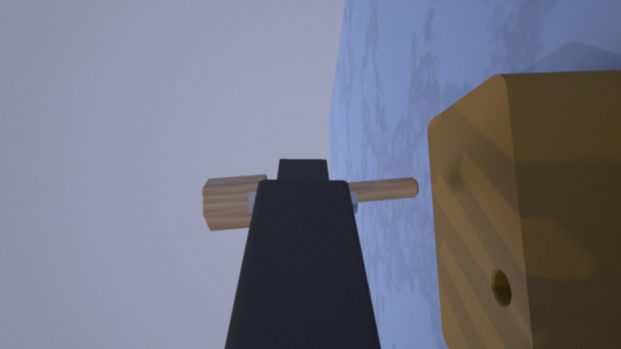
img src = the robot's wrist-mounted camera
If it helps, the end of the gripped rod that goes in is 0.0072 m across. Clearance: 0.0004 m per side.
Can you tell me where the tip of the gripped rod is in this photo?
(416, 187)
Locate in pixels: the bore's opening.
(500, 287)
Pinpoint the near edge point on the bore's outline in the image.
(510, 290)
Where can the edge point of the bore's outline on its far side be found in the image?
(492, 285)
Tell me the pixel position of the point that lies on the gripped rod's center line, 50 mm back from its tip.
(272, 199)
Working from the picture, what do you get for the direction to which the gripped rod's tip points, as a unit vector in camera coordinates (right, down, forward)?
[1.00, -0.08, 0.04]
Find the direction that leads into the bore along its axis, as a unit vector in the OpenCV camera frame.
[1.00, -0.04, 0.00]
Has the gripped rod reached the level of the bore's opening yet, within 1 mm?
No
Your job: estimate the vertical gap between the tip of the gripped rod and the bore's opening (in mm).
8.8 mm
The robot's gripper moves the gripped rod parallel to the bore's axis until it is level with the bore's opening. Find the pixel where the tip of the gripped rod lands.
(441, 186)
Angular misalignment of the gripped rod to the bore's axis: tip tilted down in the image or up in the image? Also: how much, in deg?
Up, 3°
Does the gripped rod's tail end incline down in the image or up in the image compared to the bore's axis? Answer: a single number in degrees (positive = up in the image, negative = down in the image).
-3
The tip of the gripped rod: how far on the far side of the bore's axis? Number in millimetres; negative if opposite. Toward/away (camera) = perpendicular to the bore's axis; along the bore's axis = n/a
31.2
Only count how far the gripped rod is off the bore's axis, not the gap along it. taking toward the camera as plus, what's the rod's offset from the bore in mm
-31.2 mm
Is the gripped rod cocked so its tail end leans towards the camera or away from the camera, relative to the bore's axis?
Towards
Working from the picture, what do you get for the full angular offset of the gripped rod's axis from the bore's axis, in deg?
3°
